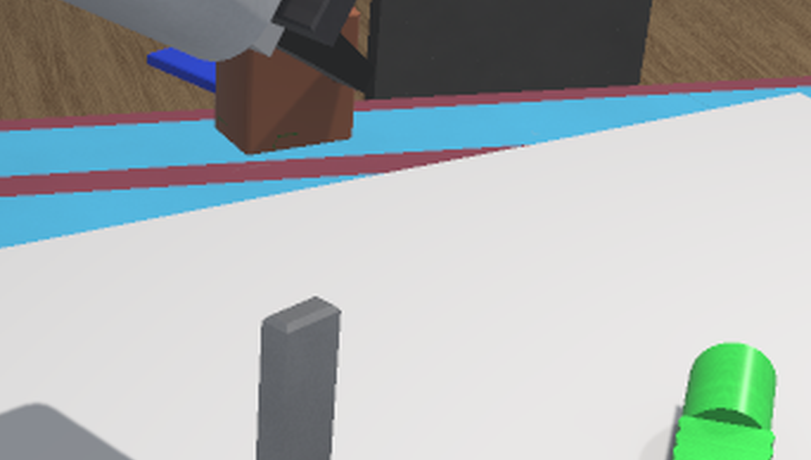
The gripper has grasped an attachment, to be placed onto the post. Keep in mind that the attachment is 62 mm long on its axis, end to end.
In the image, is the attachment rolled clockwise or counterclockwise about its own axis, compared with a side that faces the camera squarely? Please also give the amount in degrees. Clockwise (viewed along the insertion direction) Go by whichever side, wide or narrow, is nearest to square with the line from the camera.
27.0 degrees counterclockwise

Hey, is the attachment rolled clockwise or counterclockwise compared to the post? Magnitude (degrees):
18.0 degrees clockwise

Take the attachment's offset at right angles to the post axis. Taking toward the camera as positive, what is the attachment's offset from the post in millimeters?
-11.6 mm

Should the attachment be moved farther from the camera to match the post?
No

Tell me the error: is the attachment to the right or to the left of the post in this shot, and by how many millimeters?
To the left, 5.1 millimeters

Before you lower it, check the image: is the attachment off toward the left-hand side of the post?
Yes

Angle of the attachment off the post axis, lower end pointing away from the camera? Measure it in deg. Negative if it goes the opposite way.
-0.4

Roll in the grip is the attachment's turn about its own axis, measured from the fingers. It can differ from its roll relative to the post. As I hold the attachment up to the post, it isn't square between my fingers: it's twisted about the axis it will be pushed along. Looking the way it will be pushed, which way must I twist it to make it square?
Counterclockwise

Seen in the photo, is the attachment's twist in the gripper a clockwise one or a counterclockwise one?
It's a clockwise twist.

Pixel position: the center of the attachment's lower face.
(283, 133)

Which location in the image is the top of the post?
(301, 309)

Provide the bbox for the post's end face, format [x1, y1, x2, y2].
[270, 295, 332, 323]

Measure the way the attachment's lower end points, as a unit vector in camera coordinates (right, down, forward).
[-0.03, 0.84, 0.54]

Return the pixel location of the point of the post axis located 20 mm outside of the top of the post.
(307, 210)

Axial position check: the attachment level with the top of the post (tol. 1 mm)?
no

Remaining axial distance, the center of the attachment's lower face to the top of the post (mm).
29.6 mm

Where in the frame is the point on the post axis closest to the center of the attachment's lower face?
(310, 160)
